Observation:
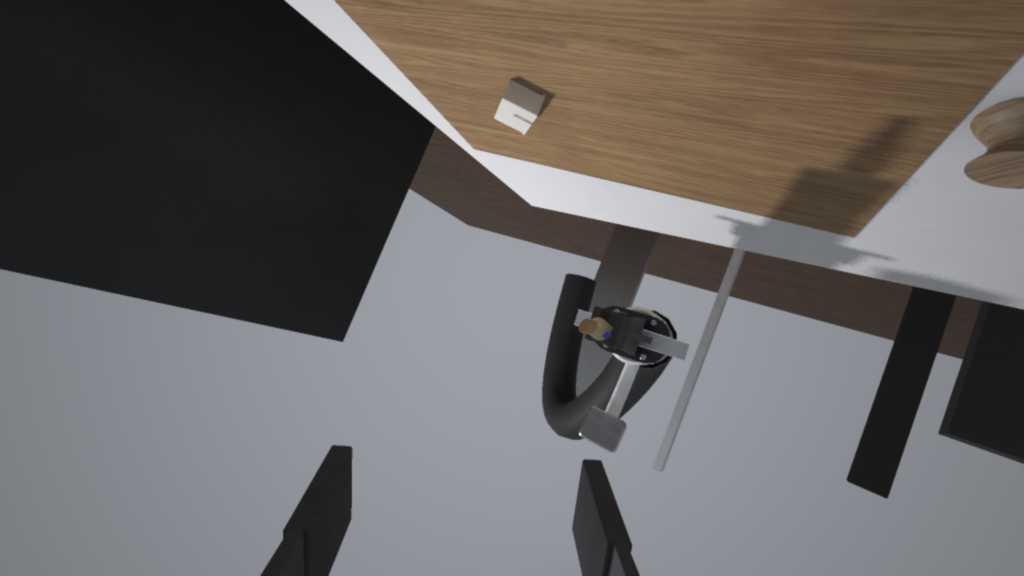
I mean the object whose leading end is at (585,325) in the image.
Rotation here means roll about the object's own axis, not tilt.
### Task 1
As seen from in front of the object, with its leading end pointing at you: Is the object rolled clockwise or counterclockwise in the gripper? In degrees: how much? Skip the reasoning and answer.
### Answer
25.3 degrees clockwise
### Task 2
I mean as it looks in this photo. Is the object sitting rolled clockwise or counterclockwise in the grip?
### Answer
clockwise
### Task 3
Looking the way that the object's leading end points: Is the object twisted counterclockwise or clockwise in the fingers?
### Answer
counterclockwise
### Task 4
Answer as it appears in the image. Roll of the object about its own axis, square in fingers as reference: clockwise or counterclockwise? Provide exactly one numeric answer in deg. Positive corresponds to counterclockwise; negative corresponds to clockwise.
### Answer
-25.3
